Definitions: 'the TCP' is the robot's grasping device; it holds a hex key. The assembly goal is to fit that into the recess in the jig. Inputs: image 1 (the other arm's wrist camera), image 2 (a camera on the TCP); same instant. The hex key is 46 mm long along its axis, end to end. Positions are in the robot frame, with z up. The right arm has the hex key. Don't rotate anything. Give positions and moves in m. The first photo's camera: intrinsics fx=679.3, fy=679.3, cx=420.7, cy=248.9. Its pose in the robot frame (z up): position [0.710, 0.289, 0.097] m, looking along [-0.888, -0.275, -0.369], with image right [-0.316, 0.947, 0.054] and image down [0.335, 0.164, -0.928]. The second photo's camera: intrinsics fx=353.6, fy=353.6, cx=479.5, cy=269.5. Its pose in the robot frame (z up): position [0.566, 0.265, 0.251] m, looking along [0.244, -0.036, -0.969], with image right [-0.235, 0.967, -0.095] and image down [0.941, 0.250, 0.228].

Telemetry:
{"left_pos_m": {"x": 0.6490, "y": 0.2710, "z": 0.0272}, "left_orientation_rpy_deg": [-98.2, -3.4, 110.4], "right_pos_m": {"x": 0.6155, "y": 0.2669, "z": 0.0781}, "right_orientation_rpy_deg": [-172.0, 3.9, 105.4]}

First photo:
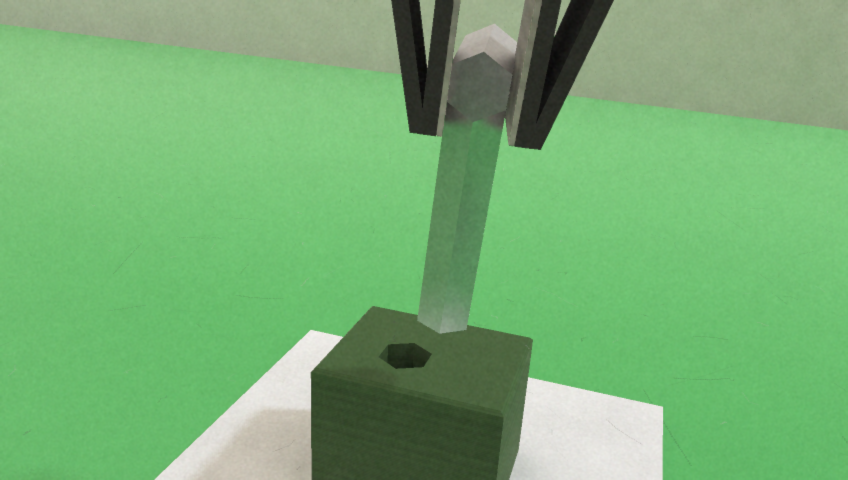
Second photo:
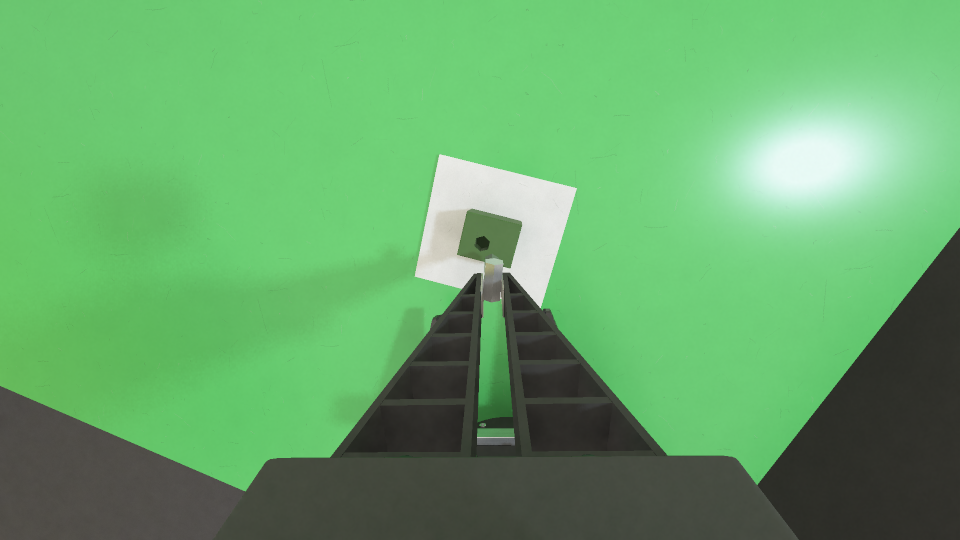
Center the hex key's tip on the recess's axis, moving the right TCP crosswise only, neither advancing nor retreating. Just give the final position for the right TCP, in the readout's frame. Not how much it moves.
{"x": 0.6090, "y": 0.2584, "z": 0.0781}

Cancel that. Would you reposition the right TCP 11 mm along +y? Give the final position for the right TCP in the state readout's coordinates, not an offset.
{"x": 0.6155, "y": 0.2779, "z": 0.0781}
